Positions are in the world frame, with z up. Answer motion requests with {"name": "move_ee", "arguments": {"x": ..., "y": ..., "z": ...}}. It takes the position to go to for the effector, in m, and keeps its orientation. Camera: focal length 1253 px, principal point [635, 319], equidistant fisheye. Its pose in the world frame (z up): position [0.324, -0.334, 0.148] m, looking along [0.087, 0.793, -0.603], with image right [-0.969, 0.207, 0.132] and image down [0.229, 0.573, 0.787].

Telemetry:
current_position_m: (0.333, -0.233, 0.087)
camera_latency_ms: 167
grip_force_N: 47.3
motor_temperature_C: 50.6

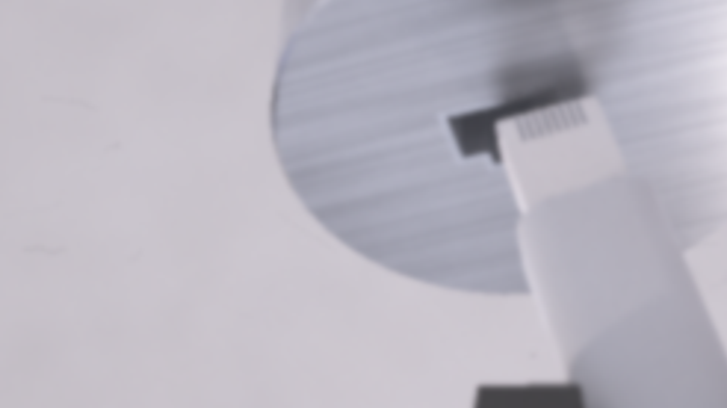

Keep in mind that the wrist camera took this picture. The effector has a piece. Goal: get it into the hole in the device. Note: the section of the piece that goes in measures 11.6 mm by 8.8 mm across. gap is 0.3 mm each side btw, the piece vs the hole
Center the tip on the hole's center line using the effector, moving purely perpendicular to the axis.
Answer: {"name": "move_ee", "arguments": {"x": 0.338, "y": -0.232, "z": 0.087}}
